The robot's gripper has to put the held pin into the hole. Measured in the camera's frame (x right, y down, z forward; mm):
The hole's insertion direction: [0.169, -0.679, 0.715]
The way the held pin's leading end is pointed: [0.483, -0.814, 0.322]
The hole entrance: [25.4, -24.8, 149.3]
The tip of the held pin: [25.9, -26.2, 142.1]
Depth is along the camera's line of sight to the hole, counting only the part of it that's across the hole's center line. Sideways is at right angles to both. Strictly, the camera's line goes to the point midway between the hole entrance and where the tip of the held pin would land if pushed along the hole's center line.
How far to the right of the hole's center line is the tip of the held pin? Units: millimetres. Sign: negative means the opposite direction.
1.5
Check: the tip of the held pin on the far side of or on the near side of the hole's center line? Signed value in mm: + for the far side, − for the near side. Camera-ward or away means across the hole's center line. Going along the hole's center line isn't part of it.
-5.9
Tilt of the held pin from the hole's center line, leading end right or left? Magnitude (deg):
right, 21 degrees
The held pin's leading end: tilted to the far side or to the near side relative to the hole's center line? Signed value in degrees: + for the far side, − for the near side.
-22
